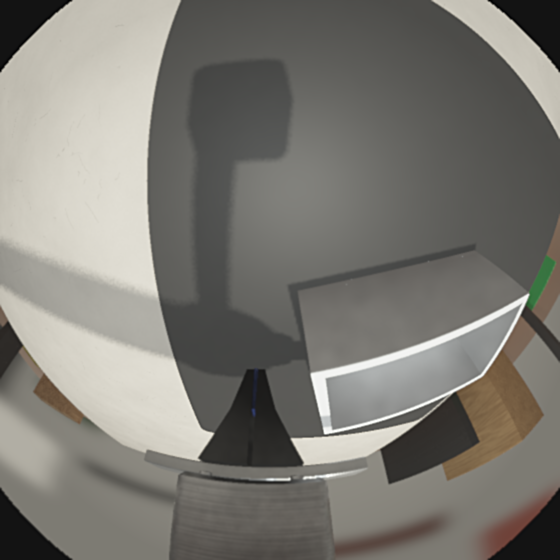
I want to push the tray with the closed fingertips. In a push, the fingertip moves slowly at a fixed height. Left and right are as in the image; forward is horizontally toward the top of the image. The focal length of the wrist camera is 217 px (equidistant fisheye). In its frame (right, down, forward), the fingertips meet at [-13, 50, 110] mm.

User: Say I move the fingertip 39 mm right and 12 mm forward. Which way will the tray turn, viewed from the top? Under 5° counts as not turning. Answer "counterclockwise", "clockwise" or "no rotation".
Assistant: no rotation
